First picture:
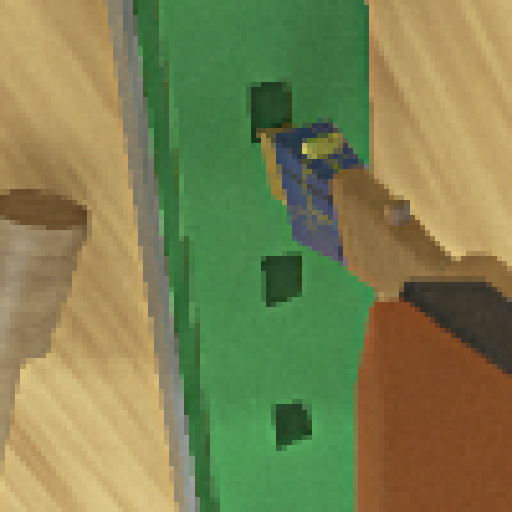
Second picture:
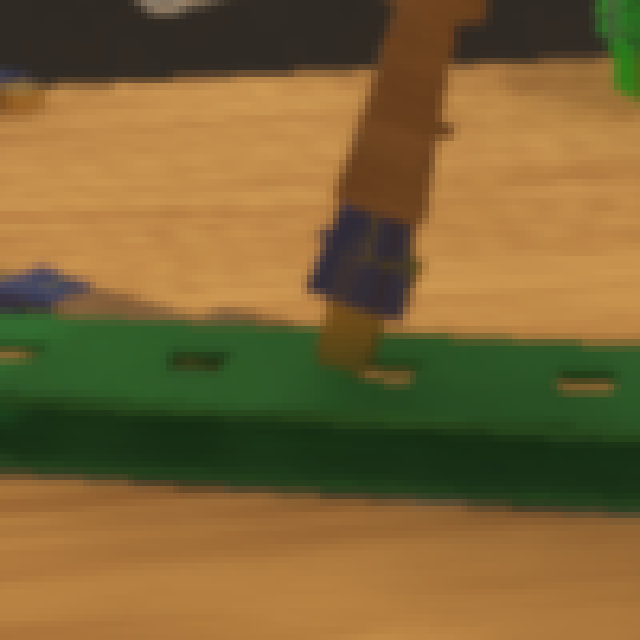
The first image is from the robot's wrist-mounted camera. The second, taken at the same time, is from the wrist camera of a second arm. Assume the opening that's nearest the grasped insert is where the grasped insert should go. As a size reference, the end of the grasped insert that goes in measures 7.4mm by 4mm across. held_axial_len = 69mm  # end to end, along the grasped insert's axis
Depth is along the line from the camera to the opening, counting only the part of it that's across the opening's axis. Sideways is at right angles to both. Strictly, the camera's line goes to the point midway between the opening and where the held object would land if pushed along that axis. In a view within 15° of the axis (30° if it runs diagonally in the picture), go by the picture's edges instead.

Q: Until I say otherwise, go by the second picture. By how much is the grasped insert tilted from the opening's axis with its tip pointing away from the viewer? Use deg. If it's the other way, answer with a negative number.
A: 6

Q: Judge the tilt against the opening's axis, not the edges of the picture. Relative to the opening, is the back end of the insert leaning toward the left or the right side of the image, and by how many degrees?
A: Toward the right side, 17 degrees

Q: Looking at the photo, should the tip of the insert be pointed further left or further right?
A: It should be pointed further right.

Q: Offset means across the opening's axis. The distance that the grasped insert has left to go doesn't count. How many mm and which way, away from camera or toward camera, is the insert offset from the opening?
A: 1.2 mm away from the camera.
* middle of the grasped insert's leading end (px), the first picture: (281, 154)
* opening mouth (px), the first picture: (270, 109)
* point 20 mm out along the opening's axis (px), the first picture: (345, 219)
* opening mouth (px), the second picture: (387, 370)
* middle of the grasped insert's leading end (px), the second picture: (342, 361)
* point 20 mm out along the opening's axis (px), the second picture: (373, 219)
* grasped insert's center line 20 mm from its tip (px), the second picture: (376, 219)
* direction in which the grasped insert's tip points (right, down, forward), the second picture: [-0.23, 0.80, 0.55]
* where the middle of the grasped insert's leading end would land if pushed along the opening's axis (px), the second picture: (343, 369)
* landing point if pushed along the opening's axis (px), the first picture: (277, 148)
